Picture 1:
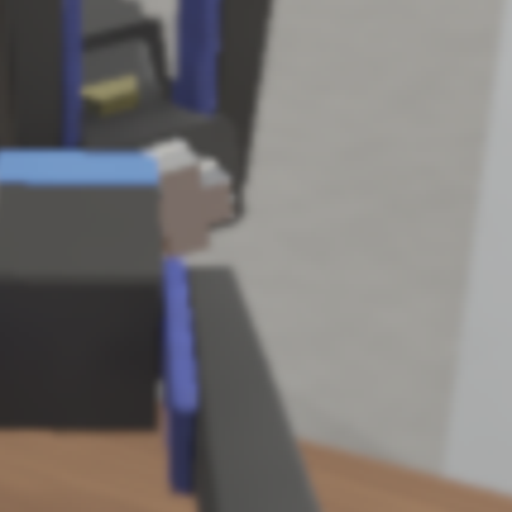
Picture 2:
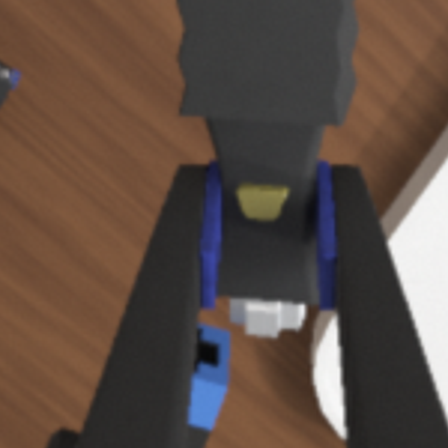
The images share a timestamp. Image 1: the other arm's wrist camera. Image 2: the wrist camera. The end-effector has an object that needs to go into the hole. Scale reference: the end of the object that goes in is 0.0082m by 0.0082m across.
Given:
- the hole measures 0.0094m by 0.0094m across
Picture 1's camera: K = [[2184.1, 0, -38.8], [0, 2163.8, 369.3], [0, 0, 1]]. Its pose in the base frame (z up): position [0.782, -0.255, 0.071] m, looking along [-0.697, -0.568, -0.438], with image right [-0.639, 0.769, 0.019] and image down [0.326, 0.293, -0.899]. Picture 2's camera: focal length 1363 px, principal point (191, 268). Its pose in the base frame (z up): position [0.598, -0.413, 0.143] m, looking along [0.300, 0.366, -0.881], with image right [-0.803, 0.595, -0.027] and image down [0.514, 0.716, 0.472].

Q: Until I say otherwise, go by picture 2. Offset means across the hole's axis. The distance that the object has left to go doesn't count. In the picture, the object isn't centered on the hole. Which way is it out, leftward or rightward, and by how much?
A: Rightward, 9 mm

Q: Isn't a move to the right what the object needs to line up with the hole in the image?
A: No

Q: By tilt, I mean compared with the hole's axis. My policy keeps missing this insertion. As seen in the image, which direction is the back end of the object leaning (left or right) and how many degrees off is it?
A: Left, 18 degrees

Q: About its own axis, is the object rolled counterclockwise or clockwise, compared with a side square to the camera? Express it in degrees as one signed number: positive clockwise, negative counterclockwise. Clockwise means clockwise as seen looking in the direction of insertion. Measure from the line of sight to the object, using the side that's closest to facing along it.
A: 10

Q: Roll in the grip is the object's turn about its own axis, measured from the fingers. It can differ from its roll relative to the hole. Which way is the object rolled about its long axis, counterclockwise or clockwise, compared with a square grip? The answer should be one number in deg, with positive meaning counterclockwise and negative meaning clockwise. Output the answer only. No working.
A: -10

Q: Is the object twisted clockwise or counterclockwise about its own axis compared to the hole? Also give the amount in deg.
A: clockwise, 10°

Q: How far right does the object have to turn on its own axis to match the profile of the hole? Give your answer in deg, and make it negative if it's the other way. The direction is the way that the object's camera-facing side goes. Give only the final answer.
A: 10

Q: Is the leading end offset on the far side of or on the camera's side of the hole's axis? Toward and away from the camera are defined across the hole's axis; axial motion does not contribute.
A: far side

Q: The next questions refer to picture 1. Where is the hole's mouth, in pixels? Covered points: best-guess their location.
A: (75, 225)

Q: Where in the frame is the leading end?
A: (185, 211)

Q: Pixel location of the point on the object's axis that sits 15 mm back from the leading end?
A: (126, 150)

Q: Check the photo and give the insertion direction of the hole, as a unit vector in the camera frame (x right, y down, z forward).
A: [-0.05, 0.45, -0.89]

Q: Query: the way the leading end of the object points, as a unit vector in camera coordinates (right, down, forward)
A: [0.25, 0.42, -0.87]

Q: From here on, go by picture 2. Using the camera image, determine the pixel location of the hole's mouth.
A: (179, 344)

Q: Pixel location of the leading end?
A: (267, 318)

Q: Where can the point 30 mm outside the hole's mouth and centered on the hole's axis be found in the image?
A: (258, 118)

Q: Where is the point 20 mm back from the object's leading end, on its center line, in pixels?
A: (269, 161)

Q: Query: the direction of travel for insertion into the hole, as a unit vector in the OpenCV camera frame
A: [-0.29, 0.84, 0.47]

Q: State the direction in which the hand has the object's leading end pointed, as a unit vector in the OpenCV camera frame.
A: [0.02, 0.88, 0.47]

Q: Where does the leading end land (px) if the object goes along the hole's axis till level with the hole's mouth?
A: (251, 360)

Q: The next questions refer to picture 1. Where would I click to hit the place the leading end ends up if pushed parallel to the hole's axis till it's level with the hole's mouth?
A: (188, 240)

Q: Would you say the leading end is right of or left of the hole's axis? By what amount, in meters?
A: right, 0.009 m
